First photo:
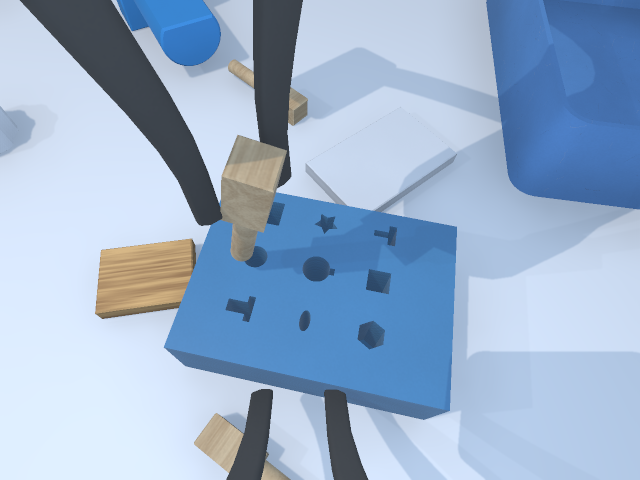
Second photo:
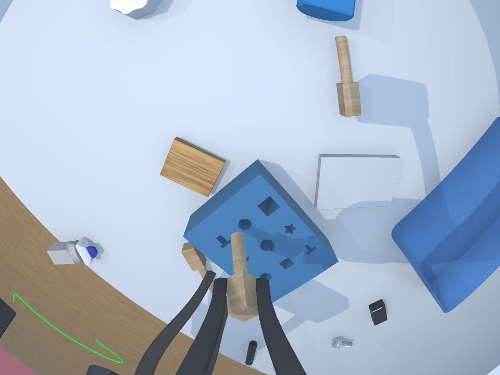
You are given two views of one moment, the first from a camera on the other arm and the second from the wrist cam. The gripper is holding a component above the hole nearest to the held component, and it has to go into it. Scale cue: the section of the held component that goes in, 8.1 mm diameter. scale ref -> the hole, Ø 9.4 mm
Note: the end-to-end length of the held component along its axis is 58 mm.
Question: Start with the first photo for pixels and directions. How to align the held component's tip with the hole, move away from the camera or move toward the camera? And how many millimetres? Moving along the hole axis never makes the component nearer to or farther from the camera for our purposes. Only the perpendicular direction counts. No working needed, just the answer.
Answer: Away, 3 mm
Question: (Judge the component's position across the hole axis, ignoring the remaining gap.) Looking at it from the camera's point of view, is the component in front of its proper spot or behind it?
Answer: front
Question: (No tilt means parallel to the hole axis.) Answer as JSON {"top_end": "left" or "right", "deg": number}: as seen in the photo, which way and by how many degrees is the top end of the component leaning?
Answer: {"top_end": "right", "deg": 8}
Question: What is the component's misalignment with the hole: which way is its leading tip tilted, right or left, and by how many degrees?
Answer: Left, 8 degrees
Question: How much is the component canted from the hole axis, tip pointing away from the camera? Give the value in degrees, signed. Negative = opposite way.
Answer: 8
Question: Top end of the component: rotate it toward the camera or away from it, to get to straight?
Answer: Away
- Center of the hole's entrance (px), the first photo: (255, 256)
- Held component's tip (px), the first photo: (241, 250)
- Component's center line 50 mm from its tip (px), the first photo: (252, 178)
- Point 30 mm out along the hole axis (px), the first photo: (247, 215)
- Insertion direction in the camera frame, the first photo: [-0.03, 0.48, 0.88]
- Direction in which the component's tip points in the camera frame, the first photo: [-0.21, 0.39, 0.90]
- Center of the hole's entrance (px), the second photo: (244, 224)
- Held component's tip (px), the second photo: (237, 236)
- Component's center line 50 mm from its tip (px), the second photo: (243, 302)
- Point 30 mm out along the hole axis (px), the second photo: (245, 250)
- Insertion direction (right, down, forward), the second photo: [-0.02, -0.40, 0.91]
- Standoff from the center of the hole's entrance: 13 mm
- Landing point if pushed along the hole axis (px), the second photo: (237, 226)
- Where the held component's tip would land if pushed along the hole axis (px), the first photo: (245, 266)
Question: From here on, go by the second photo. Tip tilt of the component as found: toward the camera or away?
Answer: As found, the tip is tilted 10° toward the camera.
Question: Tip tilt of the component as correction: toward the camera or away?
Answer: As correction, the tip should be tilted 10° away from the camera.
